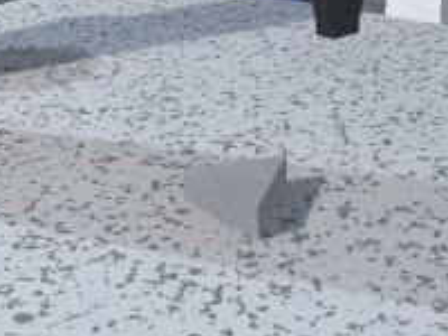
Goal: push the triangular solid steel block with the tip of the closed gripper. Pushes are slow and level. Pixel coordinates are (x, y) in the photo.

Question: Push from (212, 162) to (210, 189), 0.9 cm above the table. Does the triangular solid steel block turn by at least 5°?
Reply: Yes

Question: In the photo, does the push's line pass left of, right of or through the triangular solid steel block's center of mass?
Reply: Left of it

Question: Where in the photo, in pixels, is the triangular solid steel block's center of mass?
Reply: (242, 191)

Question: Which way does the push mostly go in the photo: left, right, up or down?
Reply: down
